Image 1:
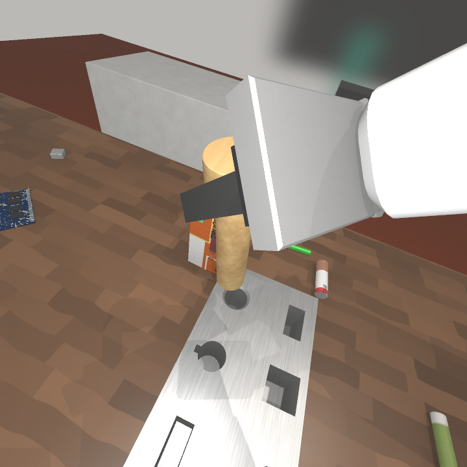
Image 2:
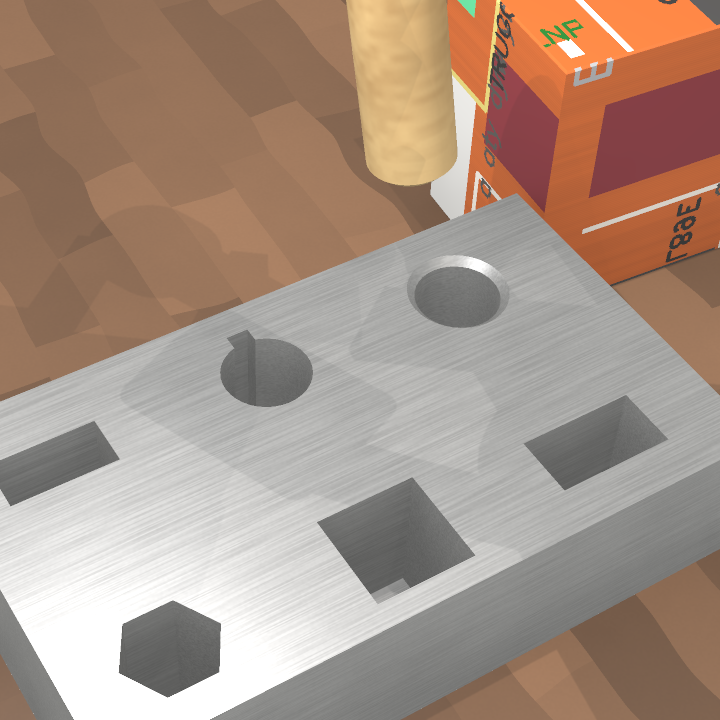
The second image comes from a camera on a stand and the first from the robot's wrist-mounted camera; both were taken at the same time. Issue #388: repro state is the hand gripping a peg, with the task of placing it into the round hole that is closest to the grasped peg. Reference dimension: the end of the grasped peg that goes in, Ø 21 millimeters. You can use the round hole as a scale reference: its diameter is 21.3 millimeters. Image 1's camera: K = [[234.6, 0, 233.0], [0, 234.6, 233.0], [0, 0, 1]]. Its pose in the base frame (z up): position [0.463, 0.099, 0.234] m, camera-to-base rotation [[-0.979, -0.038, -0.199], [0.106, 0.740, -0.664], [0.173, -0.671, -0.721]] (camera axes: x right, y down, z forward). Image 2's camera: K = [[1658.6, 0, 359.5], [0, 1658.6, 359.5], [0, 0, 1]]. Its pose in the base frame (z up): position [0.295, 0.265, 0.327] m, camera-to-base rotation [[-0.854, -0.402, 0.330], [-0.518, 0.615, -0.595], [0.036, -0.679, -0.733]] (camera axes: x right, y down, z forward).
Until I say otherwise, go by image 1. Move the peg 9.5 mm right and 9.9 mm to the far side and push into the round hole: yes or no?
No. Tilt the peg's top 6° right and 5° to the far side, pivoting on its tip. Then make that move, and push it straight in.
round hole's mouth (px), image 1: (236, 296)
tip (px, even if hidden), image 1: (230, 279)
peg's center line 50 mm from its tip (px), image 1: (233, 238)
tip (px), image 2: (412, 162)
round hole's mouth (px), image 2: (458, 290)
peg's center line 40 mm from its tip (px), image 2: (397, 14)
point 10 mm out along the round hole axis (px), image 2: (461, 261)
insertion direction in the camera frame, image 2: [-0.04, 0.68, 0.73]
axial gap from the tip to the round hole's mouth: 39.0 mm
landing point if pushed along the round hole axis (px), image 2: (402, 283)
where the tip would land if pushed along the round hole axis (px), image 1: (223, 302)
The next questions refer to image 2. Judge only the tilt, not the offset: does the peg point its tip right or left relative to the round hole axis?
right
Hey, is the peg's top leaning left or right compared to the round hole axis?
left
